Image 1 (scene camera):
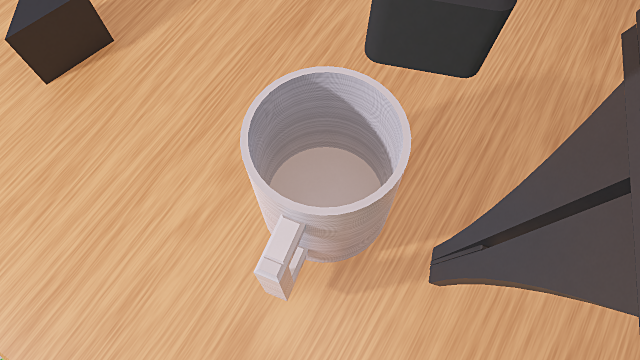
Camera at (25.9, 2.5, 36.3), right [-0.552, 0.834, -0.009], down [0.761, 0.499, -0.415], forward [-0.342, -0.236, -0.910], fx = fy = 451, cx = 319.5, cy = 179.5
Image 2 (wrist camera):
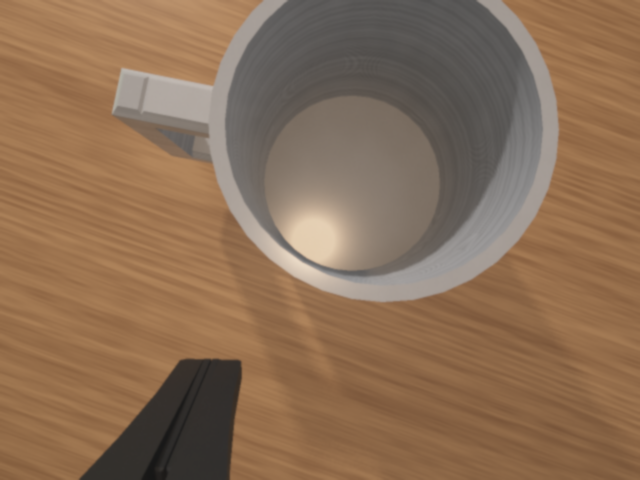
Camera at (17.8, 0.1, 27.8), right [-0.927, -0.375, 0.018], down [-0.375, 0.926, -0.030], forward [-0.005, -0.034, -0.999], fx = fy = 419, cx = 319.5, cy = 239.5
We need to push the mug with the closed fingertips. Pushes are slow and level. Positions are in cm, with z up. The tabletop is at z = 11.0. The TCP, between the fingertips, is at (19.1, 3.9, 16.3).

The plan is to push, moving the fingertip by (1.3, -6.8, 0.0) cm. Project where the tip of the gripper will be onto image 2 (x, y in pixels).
(262, 117)

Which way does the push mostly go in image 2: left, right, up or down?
up

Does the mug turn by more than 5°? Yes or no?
Yes

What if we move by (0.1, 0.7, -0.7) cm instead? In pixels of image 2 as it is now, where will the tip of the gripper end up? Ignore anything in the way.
(206, 381)

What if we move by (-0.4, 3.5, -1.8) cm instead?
(194, 459)

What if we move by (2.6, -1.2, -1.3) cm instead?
(158, 286)

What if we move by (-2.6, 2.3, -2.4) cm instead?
(275, 440)

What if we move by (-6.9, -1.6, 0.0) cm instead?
(469, 404)

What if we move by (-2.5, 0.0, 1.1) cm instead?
(297, 416)

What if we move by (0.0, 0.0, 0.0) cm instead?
(214, 366)
